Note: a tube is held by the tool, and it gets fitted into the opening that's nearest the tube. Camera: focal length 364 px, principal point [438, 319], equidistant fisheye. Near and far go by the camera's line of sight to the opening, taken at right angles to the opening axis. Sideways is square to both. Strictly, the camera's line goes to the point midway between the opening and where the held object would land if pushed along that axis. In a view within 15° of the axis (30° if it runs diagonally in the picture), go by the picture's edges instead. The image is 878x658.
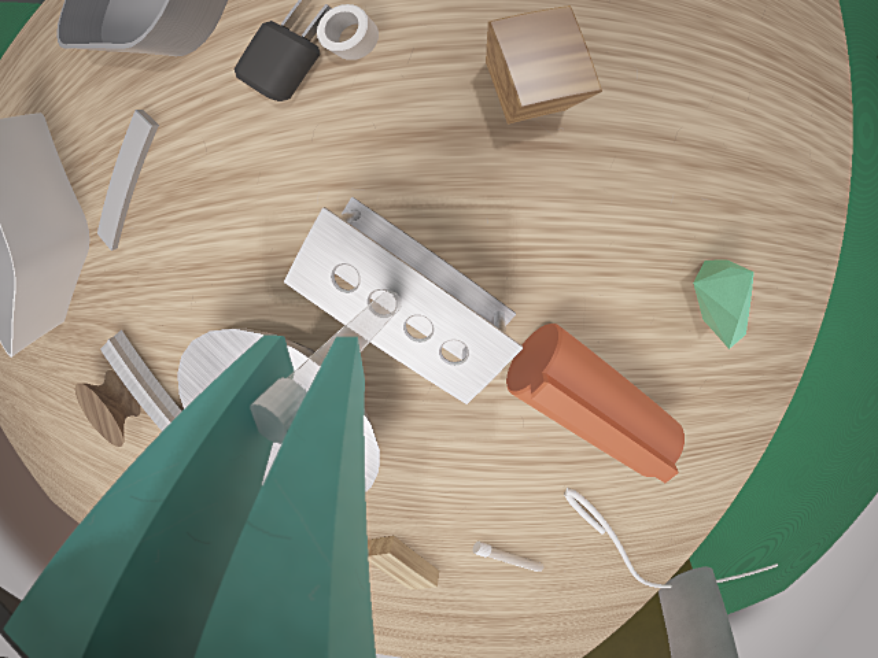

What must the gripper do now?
Swing the tube's tail end 8.5 degrees to the right and 6.1 degrees toward the viewer, pivoting on its tip. Move the tube 2.4 mm to the left and 3.7 mm away from the viewer. Then guide it straight in.
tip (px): [391, 301]
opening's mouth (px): [382, 303]
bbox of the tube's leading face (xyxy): [381, 291, 401, 311]
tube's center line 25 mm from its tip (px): [358, 333]
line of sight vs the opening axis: 27.4 degrees
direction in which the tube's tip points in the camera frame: [0.29, -0.42, 0.86]
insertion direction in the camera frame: [0.11, -0.43, 0.90]
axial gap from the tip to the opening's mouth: 1.9 mm
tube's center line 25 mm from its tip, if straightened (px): [372, 333]
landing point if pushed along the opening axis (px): [392, 299]
